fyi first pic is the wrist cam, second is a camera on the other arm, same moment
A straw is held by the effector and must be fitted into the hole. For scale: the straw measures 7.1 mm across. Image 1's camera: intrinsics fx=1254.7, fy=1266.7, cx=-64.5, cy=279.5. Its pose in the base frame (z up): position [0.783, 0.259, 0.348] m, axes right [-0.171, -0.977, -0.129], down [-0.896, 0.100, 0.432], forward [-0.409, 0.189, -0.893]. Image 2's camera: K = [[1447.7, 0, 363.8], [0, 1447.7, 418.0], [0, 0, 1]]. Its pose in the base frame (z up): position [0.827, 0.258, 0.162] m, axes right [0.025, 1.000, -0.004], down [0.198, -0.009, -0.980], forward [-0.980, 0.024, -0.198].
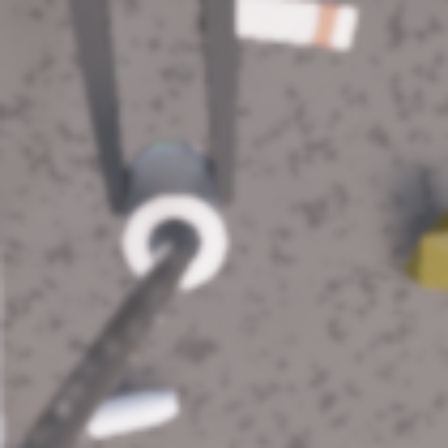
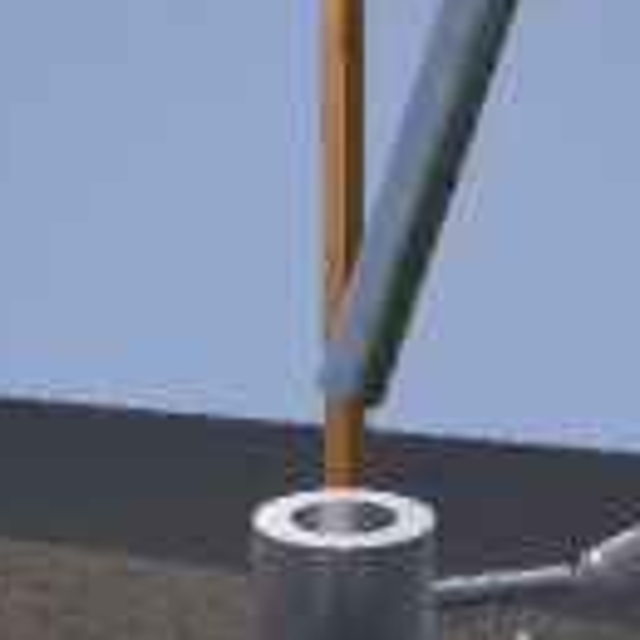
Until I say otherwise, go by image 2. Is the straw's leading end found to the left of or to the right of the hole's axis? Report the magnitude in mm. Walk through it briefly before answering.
Tip at (348, 395), hole at (344, 517)
Gap along the axis ≈ 13.2 mm
Pushed straight in, it lands at (348, 521)
Its miss has a component of 4.1 px to the right
Scale that way ≈ 9.75 px/mm
Offset = 4.1 / 9.75 = 0.4 mm
Answer: Right, 0.4 mm
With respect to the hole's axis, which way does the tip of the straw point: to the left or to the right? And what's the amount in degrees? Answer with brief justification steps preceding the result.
Tip at (348, 395)
30 mm back along its center line: (445, 103)
If it were straight, that would be at (348, 87)
The difference has a component of 97.1 px to the right
At about 10.51 px/mm, that's 97.1 / 10.51 = 9.2 mm
Its tail end leans asin(9.2 / 30) = 18° that way, so its tip points to the left
Answer: Left, 18 degrees
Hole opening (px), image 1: (174, 243)
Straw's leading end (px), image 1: (173, 261)
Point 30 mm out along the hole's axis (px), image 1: (179, 305)
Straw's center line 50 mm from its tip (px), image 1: (80, 397)
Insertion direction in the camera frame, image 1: [0.14, -0.38, 0.91]
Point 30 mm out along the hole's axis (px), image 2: (344, 225)
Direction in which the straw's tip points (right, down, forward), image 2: [-0.31, 0.93, 0.20]
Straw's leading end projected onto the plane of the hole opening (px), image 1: (171, 236)
